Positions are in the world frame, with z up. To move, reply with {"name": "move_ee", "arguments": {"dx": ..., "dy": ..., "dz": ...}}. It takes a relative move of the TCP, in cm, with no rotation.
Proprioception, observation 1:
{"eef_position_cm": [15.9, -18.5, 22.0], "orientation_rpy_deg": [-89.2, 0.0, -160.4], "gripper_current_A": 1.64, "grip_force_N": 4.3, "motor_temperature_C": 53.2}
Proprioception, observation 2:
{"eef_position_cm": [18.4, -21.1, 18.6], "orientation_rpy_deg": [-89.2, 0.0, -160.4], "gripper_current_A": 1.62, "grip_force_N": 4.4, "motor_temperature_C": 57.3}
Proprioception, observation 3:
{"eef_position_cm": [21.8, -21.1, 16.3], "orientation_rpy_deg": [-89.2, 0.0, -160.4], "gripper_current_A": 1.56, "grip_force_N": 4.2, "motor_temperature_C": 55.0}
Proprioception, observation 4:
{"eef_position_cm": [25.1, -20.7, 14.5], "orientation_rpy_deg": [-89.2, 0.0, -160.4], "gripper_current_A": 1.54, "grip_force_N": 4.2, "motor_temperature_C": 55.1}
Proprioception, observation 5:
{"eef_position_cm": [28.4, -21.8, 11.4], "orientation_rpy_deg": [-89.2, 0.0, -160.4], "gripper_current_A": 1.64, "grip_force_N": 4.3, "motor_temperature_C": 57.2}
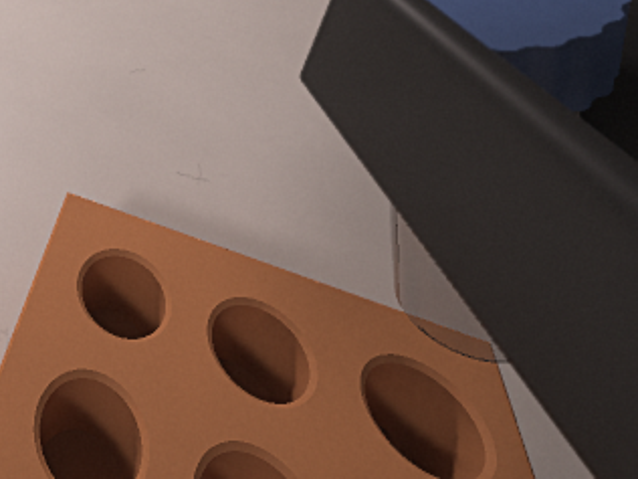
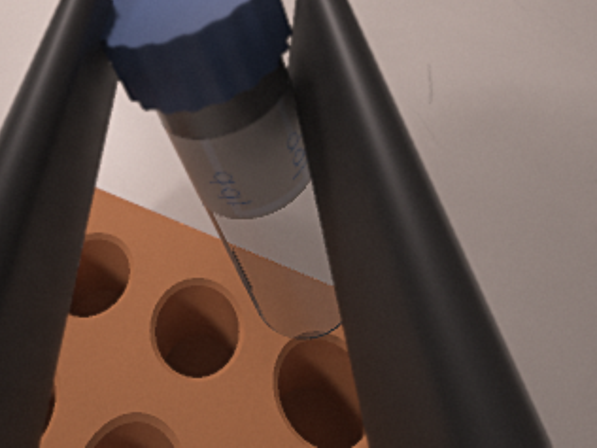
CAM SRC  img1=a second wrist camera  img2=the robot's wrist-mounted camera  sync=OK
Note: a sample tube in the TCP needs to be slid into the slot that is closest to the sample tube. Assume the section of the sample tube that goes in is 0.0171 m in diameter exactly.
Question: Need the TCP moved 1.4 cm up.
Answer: {"name": "move_ee", "arguments": {"dx": 0.0, "dy": 0.0, "dz": 1.4}}
